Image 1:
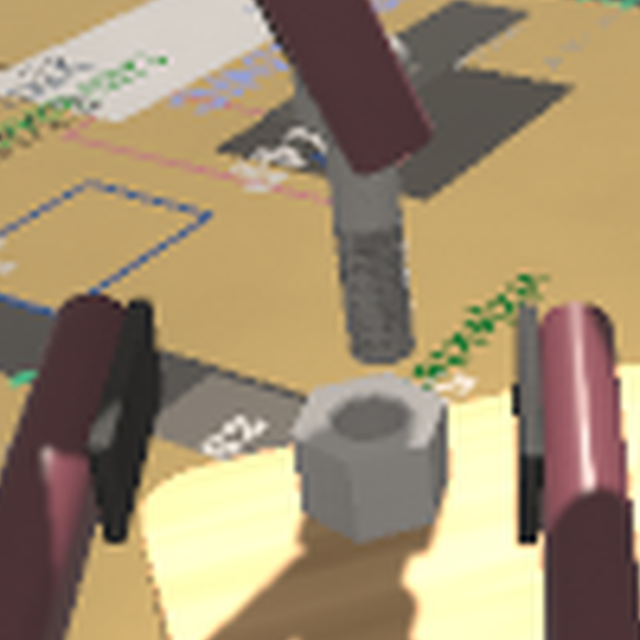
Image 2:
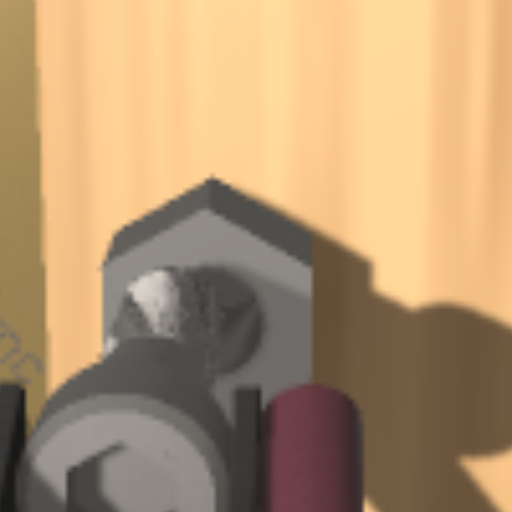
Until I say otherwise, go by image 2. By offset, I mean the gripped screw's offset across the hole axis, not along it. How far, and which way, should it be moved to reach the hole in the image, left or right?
2.7 mm right
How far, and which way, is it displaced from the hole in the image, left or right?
2.7 mm left
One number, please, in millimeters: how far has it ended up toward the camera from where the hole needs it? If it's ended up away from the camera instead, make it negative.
+2.4 mm
